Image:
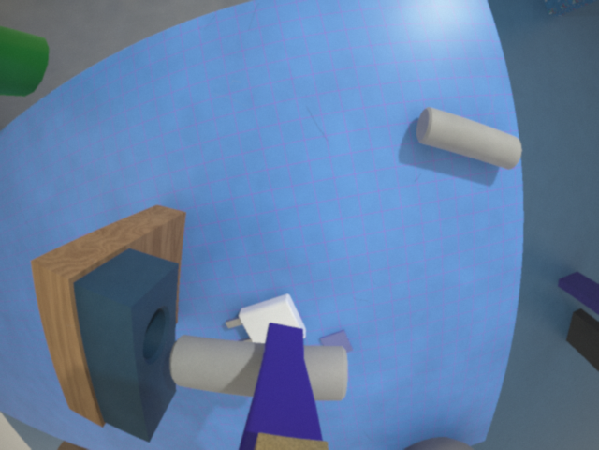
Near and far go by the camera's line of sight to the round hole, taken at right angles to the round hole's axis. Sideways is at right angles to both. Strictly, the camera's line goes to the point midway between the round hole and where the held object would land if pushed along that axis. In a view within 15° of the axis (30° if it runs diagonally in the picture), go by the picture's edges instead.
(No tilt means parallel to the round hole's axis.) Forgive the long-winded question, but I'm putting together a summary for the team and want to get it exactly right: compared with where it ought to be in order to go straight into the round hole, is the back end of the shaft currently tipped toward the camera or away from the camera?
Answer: Toward
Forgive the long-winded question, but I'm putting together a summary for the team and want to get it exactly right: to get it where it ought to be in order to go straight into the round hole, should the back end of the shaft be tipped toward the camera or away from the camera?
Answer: Away
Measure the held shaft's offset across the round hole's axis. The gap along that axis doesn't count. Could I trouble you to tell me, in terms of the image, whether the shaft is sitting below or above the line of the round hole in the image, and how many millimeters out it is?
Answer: Below, 8.1 mm
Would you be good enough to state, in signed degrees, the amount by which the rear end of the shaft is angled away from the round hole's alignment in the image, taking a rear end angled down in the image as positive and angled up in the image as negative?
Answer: -9°
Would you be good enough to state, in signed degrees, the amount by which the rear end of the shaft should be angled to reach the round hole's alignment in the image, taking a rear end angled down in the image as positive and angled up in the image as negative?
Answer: +9°
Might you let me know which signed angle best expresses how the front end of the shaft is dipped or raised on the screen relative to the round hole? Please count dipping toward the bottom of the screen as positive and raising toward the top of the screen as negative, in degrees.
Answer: +9°
